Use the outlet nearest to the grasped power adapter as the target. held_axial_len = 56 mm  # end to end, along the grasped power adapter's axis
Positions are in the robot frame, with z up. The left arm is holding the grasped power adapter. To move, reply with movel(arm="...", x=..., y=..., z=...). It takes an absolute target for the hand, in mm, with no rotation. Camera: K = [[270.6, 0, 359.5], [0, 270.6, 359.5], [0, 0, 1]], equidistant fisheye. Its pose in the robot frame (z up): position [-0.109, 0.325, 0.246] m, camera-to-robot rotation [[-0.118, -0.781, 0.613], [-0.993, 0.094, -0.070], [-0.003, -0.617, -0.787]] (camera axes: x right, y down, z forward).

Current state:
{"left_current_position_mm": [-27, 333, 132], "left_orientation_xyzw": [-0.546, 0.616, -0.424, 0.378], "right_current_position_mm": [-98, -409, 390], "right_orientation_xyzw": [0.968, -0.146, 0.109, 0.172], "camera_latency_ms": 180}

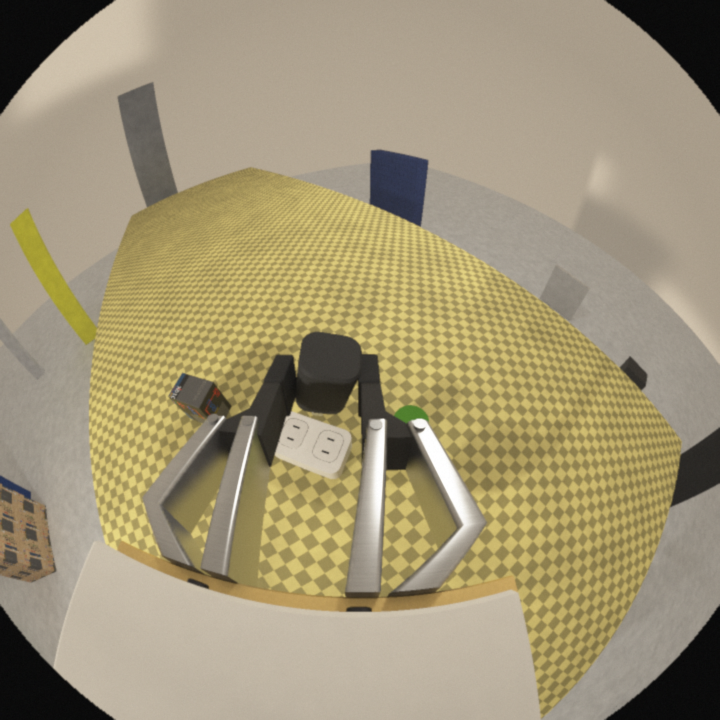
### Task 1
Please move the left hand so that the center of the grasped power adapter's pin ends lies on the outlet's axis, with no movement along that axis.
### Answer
movel(arm="left", x=-25, y=335, z=132)
